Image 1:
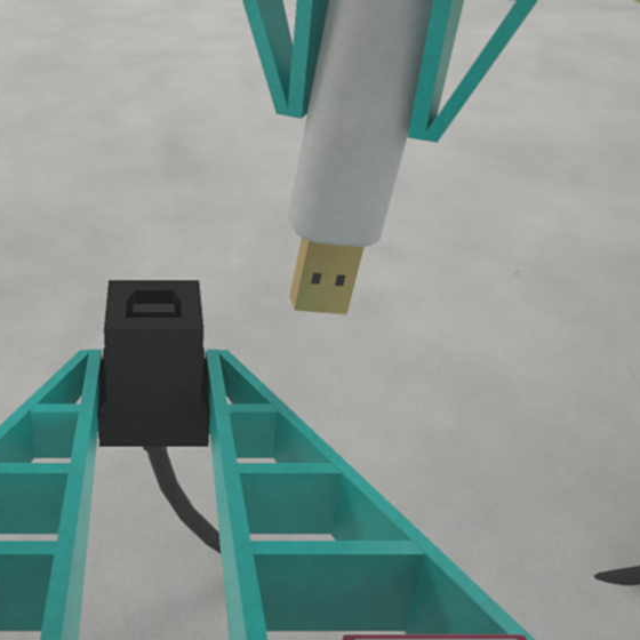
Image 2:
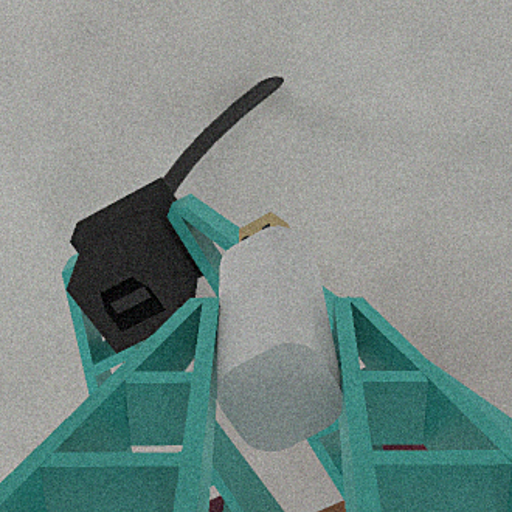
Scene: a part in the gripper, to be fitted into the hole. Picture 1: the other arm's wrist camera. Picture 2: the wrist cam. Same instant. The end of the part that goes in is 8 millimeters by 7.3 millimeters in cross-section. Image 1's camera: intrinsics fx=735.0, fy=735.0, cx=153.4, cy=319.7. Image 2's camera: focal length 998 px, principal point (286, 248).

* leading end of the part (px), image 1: (315, 301)
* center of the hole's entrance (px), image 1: (153, 303)
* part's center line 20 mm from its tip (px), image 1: (344, 176)
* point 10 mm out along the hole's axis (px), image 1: (153, 246)
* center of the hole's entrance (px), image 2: (130, 303)
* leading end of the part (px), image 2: (266, 238)
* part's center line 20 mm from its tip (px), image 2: (271, 293)
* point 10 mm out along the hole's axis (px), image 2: (121, 338)
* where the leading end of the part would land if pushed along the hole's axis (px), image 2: (266, 236)
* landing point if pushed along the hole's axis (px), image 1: (315, 305)

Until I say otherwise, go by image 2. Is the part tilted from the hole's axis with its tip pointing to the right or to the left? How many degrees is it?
1 degree left

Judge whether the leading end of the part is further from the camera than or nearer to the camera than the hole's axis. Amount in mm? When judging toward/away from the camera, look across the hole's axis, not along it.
15.1 mm nearer

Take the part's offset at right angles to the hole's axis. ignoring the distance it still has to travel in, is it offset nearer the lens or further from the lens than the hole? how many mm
nearer the lens, 15.1 mm

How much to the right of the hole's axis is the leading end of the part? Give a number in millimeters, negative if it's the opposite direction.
19.7

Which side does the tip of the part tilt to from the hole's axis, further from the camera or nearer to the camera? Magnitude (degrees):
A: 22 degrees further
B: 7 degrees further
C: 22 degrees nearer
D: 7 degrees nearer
B

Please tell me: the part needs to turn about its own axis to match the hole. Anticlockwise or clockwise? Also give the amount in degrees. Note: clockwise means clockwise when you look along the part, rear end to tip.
0 degrees
